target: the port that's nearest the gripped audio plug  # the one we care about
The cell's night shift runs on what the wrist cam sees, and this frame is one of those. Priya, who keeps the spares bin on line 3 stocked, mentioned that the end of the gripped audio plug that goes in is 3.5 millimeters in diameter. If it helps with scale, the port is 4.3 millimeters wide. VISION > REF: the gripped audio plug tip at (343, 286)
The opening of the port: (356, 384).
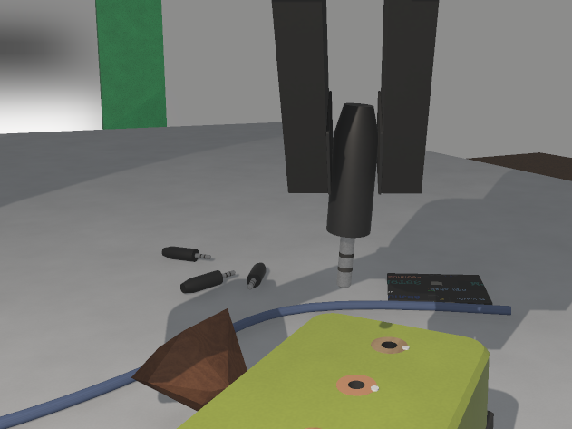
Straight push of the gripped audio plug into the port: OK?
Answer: No. Swing the gripped audio plug's upper end 4.6° left and 2.7° farther from the camera, pivoting on its leading end. Move the gripped audio plug 3.2 mm right and 2.4 mm farther from the camera. Then push it straight in.
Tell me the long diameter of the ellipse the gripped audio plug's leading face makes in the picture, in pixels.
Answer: 10 px
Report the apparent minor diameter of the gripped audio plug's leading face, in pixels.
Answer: 4 px
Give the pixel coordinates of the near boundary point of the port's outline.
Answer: (356, 389)
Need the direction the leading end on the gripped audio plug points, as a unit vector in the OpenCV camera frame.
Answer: [-0.08, 0.98, 0.19]
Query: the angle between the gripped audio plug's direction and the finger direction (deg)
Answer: 26.8°
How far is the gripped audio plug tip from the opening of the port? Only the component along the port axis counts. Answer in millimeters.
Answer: 26.7 mm
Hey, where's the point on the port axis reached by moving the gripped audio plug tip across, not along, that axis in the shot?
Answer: (356, 282)
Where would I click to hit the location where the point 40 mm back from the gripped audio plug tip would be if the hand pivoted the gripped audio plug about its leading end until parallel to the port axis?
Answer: (343, 119)
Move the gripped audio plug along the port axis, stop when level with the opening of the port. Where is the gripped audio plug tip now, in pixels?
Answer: (343, 389)
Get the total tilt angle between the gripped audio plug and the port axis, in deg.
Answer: 5.3°
